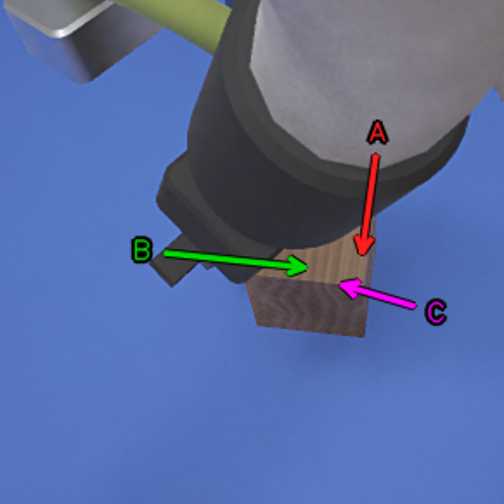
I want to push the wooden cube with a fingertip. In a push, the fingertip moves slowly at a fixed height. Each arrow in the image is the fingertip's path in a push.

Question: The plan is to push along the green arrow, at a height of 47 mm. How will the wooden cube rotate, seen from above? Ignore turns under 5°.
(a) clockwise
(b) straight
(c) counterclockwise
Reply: c
